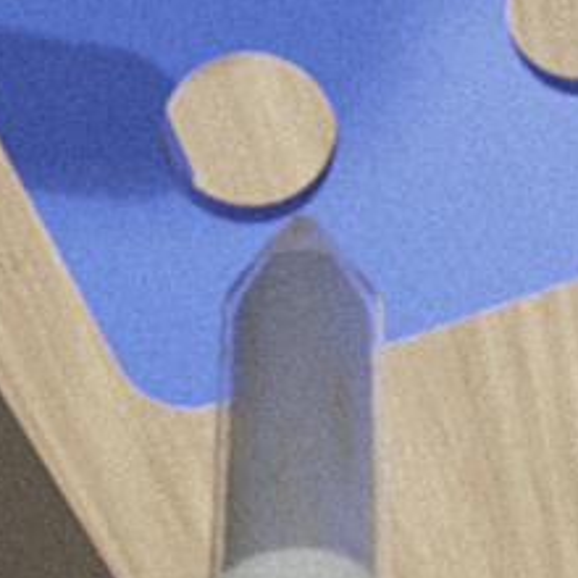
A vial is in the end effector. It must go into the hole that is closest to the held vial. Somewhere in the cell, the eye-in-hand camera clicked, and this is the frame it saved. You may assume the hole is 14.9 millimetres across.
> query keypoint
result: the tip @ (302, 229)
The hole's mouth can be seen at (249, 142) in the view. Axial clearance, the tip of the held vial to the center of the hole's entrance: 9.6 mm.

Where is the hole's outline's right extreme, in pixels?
(336, 143)
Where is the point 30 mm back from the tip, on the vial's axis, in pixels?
(300, 482)
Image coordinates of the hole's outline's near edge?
(248, 53)
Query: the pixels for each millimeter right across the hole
11.8
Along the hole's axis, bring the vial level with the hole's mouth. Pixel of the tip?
(301, 170)
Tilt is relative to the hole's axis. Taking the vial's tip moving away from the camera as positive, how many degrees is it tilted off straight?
-6°
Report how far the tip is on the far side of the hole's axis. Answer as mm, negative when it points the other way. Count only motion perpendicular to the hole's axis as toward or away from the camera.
+2.4
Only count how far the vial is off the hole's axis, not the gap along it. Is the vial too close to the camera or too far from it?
Too far
